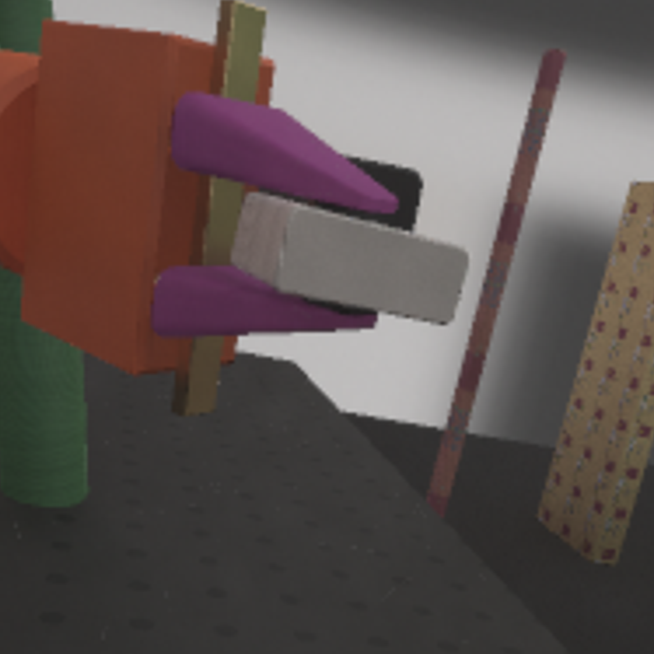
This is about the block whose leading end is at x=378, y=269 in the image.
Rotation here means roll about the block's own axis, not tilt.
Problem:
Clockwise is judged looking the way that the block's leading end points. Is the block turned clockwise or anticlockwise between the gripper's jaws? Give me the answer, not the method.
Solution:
anticlockwise
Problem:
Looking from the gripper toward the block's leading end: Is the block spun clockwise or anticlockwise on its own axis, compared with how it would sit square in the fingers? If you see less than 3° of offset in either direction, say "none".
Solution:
anticlockwise
